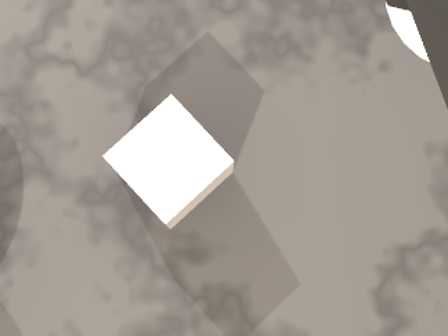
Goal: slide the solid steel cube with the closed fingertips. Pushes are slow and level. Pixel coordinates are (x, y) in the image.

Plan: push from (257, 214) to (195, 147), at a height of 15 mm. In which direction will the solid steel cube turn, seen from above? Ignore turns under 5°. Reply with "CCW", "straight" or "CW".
CCW
